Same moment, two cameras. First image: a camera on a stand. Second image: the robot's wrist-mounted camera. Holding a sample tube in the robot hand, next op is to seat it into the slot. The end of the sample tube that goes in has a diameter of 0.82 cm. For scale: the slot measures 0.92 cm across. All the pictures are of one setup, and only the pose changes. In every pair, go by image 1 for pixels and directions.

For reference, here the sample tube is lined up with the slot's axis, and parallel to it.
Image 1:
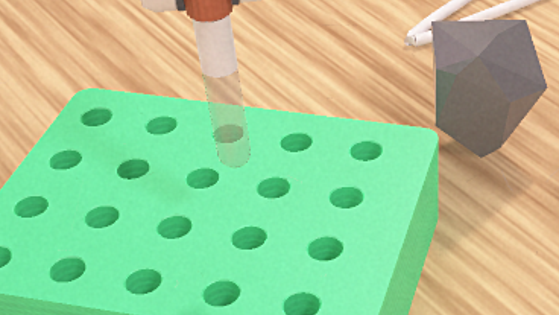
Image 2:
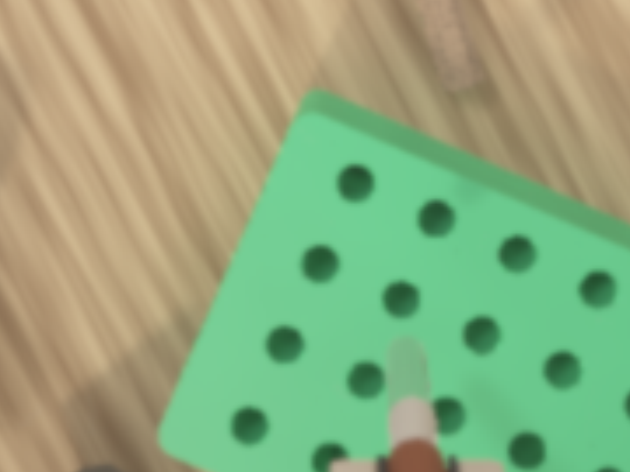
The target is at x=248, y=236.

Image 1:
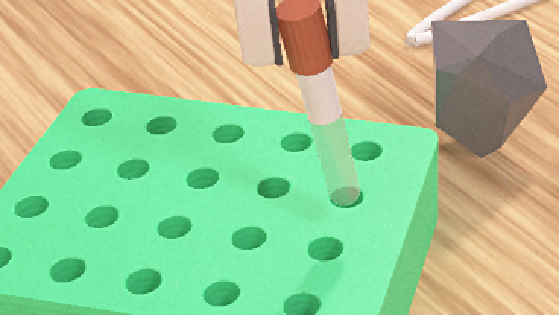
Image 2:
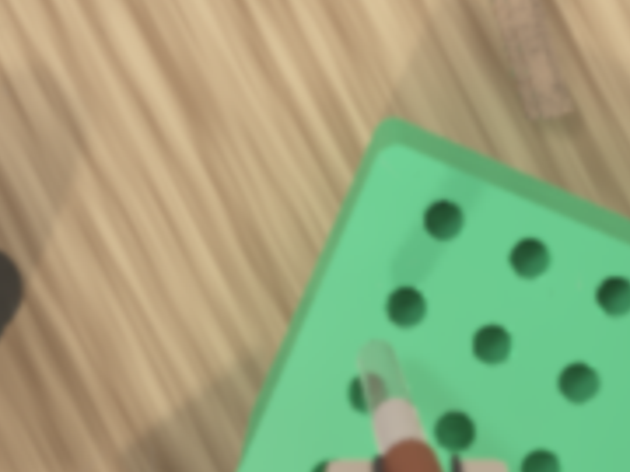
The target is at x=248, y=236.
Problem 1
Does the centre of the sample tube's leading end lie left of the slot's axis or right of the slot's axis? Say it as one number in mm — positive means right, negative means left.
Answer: 26.2
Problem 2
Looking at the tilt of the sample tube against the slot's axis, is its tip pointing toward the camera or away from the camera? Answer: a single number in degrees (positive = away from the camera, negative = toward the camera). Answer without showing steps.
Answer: 0
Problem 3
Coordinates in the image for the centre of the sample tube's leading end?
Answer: x=347, y=201
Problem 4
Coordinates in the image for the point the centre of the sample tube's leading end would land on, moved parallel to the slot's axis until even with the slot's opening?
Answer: x=349, y=231
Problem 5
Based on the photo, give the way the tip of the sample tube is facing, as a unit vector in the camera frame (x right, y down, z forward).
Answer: [0.15, 0.69, 0.71]

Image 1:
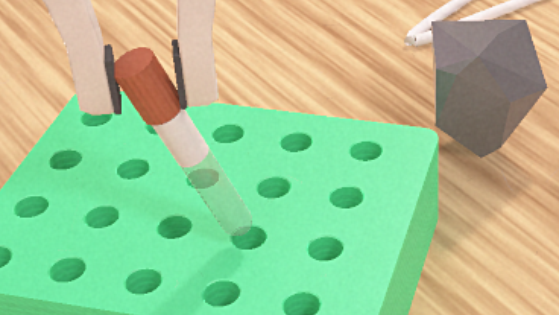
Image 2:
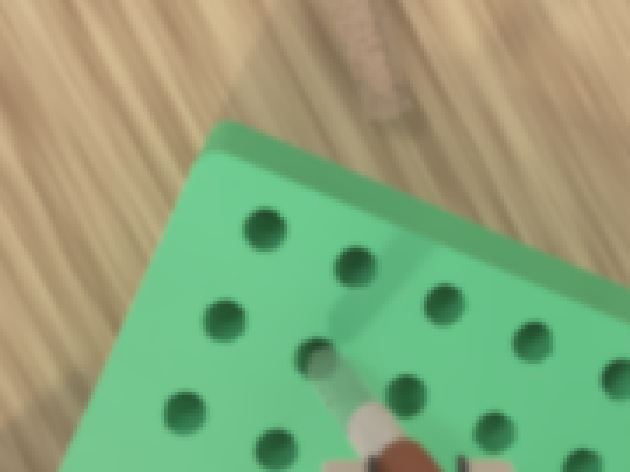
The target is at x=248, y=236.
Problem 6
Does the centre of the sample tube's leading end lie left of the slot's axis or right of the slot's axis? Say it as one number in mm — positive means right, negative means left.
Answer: -1.2
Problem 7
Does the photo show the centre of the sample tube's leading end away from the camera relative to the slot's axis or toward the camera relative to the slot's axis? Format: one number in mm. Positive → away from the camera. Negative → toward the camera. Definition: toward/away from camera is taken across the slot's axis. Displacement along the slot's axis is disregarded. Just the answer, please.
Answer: -1.2
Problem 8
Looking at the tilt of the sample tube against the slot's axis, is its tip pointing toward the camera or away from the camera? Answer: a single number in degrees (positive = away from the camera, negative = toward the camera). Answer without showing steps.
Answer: 1
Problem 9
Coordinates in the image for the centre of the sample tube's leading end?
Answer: x=242, y=230
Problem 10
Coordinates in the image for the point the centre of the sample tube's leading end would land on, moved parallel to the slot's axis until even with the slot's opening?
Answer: x=244, y=240
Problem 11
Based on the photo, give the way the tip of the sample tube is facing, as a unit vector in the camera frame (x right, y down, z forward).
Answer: [0.31, 0.61, 0.72]

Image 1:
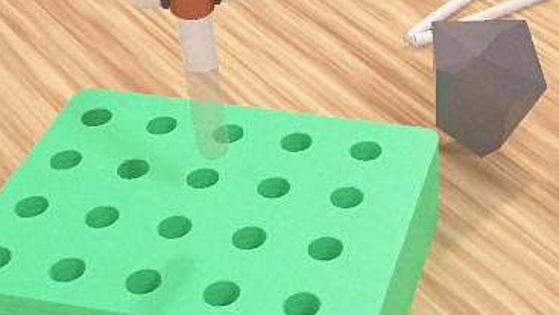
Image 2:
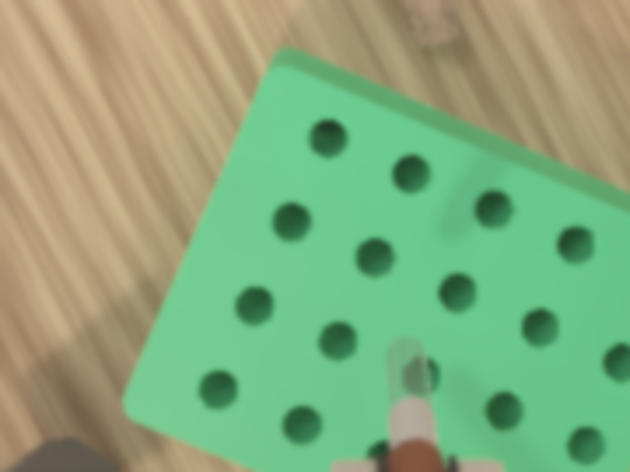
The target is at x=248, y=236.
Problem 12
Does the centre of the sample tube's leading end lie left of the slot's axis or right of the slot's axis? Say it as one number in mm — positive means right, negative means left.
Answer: -5.0
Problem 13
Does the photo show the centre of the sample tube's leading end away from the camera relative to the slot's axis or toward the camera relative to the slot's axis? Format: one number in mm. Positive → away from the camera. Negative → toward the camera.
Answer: 12.5
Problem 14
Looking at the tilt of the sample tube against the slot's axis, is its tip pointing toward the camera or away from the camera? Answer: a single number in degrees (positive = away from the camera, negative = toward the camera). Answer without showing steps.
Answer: 0
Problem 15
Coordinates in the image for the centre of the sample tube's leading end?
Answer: x=214, y=156
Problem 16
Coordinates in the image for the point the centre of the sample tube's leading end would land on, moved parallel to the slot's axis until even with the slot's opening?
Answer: x=224, y=209
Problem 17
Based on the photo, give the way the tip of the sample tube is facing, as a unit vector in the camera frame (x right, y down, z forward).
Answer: [-0.01, 0.72, 0.70]
